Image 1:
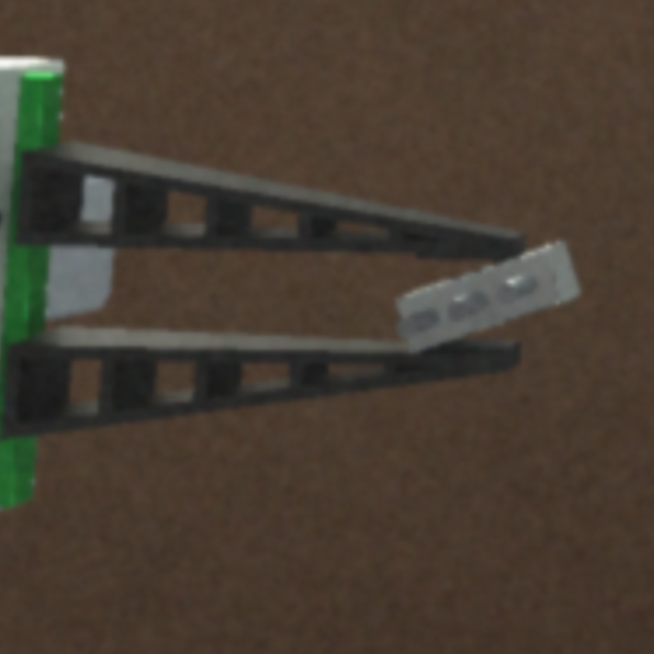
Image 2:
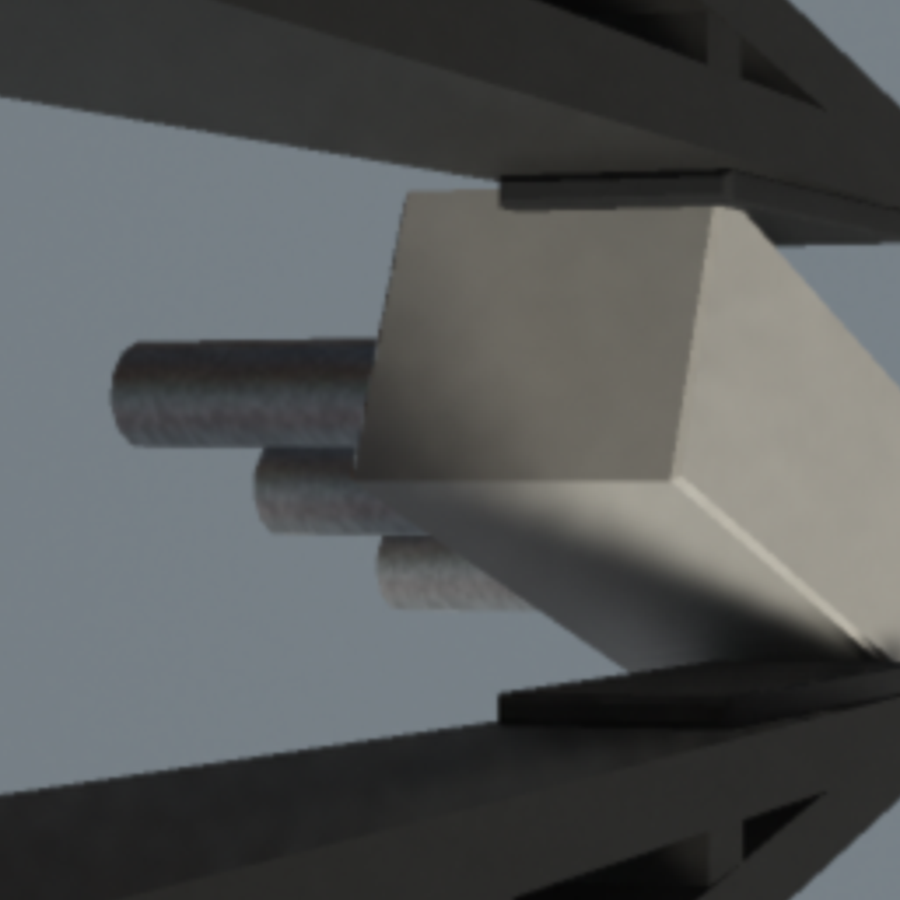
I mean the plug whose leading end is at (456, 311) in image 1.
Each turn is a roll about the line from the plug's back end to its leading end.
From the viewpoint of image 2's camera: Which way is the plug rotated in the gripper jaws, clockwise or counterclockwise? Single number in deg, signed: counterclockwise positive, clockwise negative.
-20
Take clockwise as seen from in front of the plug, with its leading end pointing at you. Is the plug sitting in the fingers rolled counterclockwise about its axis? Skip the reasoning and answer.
Yes
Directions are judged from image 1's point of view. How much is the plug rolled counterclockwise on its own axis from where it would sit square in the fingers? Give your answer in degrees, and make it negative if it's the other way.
20
